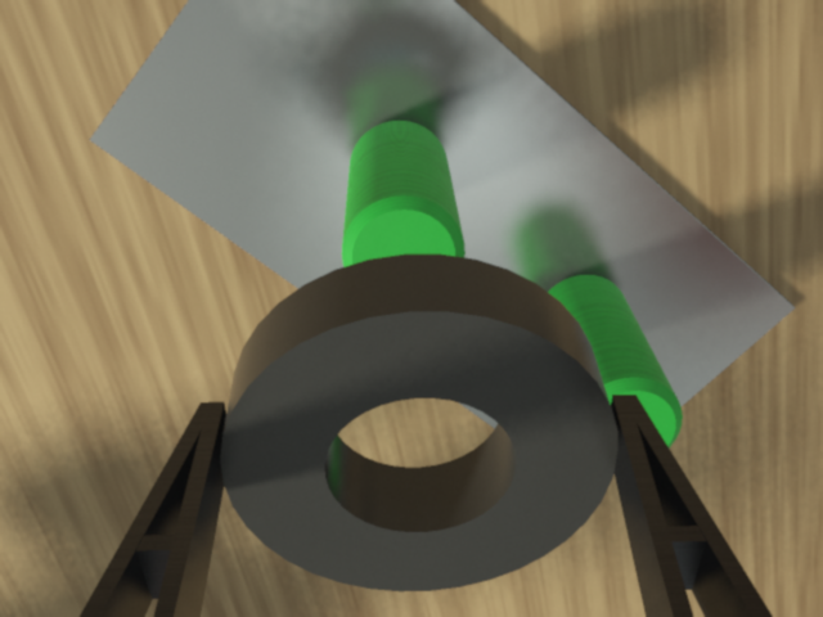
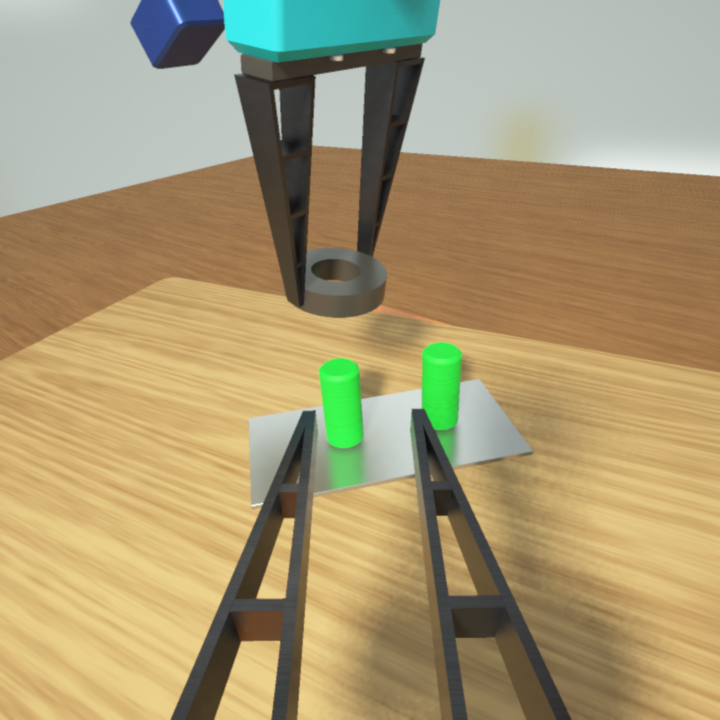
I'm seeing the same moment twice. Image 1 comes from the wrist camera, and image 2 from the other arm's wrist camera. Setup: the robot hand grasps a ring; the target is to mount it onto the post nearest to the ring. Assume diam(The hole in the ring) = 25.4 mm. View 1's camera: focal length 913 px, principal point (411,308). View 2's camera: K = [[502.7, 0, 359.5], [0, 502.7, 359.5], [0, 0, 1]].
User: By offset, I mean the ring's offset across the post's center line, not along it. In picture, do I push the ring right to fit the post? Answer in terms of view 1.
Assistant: No
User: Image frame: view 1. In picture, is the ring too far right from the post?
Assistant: Yes
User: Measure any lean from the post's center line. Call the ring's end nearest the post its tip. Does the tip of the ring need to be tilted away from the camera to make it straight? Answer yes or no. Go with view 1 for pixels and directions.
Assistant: yes
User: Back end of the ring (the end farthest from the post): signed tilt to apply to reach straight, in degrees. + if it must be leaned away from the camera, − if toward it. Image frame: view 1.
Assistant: -9°
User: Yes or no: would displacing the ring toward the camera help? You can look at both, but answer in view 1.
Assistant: Yes
